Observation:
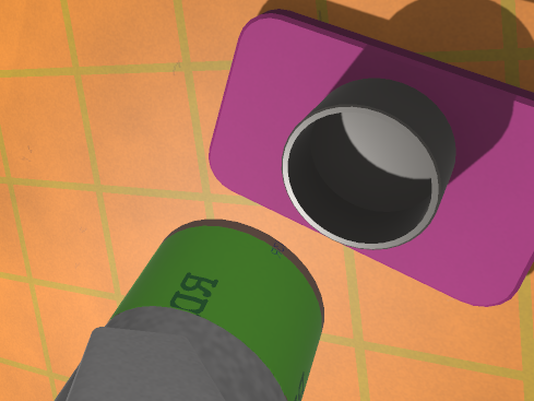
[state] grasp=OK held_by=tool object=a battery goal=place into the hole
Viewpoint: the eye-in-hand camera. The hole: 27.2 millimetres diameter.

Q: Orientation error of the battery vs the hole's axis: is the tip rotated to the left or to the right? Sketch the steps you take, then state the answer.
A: Tip at (235, 292)
10 mm back along its center line: (212, 339)
If it were straight, that would be at (206, 330)
The difference has a component of 7.3 px to the right
At about 7.17 px/mm, that's 7.3 / 7.17 = 1.0 mm
Its tail end leans asin(1.0 / 10) = 6° that way, so its tip points to the left
=> Left
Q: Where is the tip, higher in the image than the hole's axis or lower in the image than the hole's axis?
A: Lower
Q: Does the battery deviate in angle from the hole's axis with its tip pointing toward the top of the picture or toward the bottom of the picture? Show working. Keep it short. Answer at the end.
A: Tip at (235, 292)
10 mm back along its center line: (212, 339)
If it were straight, that would be at (206, 330)
The difference has a component of 7.0 px toward the bottom of the picture
At about 6.12 px/mm, that's 7.0 / 6.12 = 1.1 mm
Its tail end leans asin(1.1 / 10) = 6° that way, so its tip points toward the top of the picture
=> Up
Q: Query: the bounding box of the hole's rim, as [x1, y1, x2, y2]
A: [288, 112, 431, 243]
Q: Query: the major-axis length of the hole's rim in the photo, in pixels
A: 150
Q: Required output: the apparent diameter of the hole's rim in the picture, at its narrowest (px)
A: 124
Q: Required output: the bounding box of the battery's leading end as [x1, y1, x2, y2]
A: [155, 217, 324, 363]
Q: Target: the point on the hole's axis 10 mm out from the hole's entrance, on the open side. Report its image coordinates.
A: (341, 200)
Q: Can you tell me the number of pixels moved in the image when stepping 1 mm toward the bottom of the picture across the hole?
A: 4.7
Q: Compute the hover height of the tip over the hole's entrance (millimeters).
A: 43.1
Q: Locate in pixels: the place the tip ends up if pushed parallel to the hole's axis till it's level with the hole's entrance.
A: (322, 181)
